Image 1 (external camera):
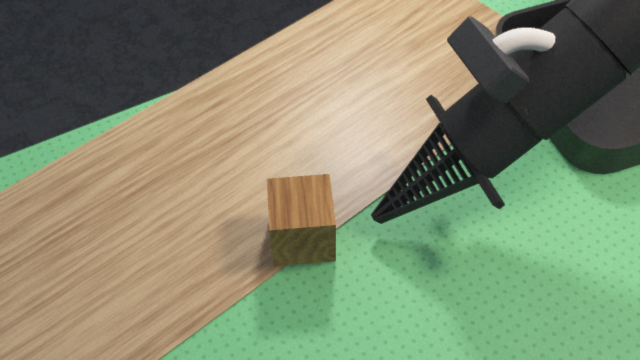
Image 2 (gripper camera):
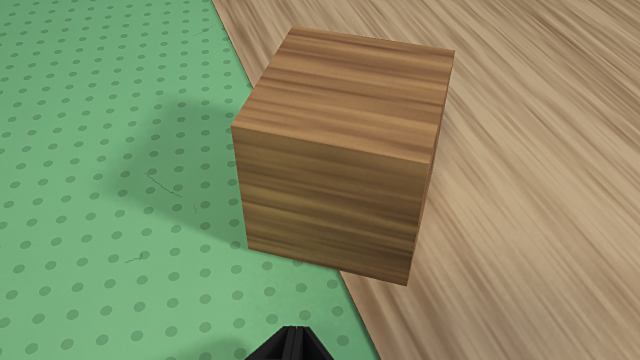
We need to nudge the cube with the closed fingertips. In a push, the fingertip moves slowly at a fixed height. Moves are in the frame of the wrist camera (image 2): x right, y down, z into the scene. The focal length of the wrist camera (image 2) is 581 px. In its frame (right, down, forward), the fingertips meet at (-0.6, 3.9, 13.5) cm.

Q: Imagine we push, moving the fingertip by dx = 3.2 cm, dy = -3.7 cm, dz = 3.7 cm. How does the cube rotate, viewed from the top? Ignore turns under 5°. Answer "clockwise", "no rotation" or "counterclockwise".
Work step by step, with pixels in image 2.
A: The push goes from (296, 347) to (409, 185).
In image 2, it goes mostly up.
The center of mass is at (348, 152). Projected to the push's height, it's at (347, 177).
The push's line passes right of the center of mass.
Pushing up, right of the center of mass, turns it counterclockwise.
Answer: counterclockwise
